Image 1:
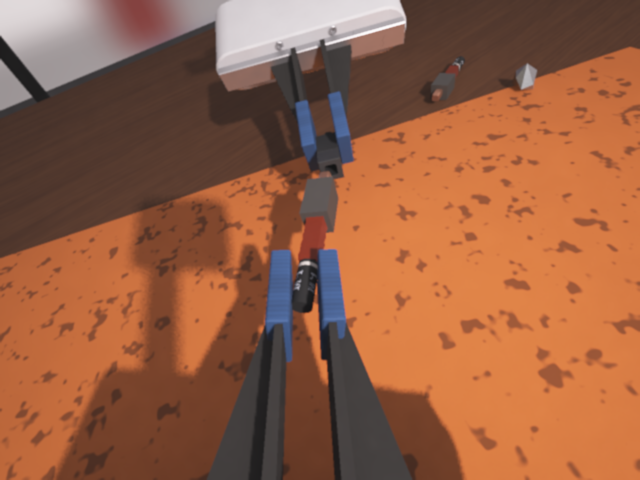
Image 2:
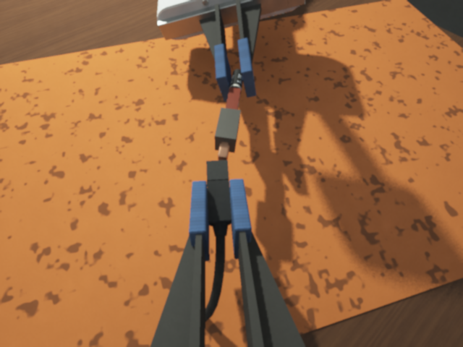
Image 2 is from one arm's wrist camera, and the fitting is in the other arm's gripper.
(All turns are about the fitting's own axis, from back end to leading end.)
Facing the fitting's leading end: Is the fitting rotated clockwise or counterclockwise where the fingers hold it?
clockwise
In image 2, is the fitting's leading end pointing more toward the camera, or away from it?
toward
